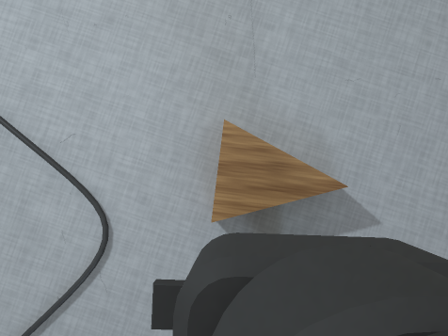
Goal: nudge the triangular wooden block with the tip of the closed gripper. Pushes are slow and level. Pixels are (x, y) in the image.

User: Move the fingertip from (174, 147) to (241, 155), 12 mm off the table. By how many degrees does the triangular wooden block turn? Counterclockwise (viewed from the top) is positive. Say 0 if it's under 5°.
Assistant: -6
